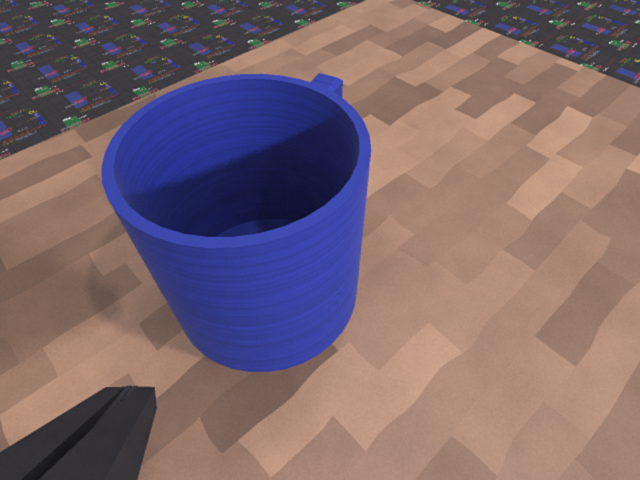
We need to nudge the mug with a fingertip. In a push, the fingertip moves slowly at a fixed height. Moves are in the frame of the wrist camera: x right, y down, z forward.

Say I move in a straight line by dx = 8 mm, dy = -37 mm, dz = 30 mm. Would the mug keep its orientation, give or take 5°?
No.

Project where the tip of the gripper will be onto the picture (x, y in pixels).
[190, 262]

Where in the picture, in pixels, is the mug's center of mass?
[265, 229]

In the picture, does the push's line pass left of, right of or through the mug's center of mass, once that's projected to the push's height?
Left of it
